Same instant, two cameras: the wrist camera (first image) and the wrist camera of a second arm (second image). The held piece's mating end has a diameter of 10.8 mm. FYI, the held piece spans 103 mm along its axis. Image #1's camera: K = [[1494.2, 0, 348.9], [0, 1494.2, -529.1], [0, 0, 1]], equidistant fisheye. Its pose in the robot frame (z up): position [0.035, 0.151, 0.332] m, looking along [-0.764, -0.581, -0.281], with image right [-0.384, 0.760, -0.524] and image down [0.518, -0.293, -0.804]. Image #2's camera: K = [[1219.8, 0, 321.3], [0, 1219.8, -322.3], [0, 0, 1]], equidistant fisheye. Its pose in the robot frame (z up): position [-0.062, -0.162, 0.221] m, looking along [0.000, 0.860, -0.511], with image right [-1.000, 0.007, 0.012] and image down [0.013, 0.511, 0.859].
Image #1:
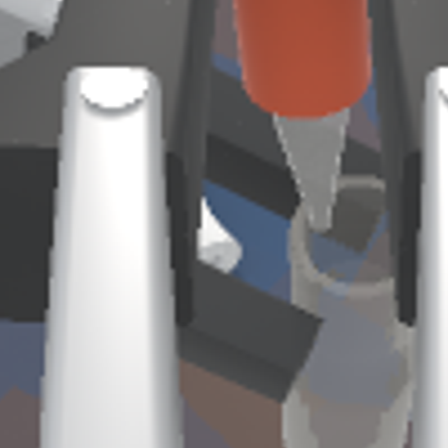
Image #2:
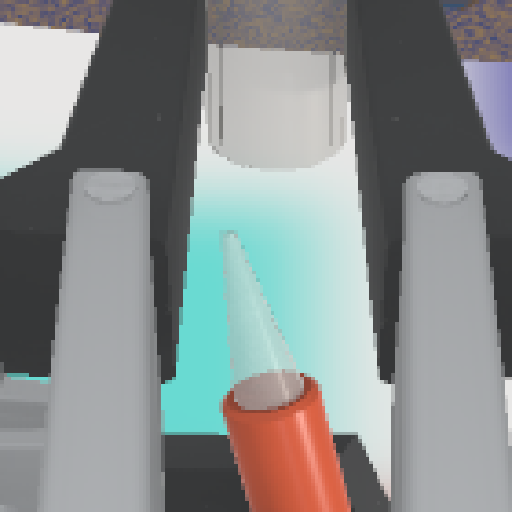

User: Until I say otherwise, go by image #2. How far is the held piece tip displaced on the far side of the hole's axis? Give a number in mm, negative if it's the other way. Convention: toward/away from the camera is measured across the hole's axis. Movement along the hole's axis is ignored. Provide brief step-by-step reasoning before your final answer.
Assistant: Image #2: leading end at (228, 232), hole at (276, 139)
Image #1: leading end at (320, 225), hole at (359, 234)
Let g be the gap along the axis, d the offset away from image #2's camera, and s the offset to the right in image #2
s ≈ -7.0 mm
In image #2 it looks 13.9 mm out along the axis: 0.89 g - 0.46 d - 0.01 s = 13.9
In image #1 it looks -5.1 mm across the axis (right is positive): 0.93 d + 0.37 s = -5.1
Solving: g = 14.1 mm, d = -2.7 mm
Final answer: -2.7

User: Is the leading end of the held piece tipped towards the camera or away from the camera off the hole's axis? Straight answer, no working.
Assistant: Away

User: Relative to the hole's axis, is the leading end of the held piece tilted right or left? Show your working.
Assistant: Leading end at (228, 232)
30 mm back along its center line: (272, 405)
If it were straight, that would be at (231, 389)
The difference has a component of 40.4 px right
At about 6.6 px/mm, that's 40.4 / 6.6 = 6.1 mm
Its back end leans asin(6.1 / 30) = 12° that way, so its leading end points left
Final answer: Left

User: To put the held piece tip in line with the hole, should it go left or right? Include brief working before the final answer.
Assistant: Leading end at (228, 232), hole at (276, 139)
Gap along the axis ≈ 14.2 mm
Pushed straight in, it lands at (226, 147)
Its miss has a component of 49.8 px left
Scale that way ≈ 7.16 px/mm
Offset = 49.8 / 7.16 = 7.0 mm
Final answer: Right
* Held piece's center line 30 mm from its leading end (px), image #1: (306, 64)
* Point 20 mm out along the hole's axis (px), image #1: (363, 172)
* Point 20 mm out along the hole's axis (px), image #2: (276, 255)
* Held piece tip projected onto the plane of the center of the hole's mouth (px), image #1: (319, 266)

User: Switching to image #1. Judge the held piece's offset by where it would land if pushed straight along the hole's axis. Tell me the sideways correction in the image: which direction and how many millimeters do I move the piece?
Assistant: Right, 5.2 mm

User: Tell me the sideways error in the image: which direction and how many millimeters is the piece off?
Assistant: Left, 5.2 mm

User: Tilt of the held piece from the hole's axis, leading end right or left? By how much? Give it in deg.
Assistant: Right, 4°
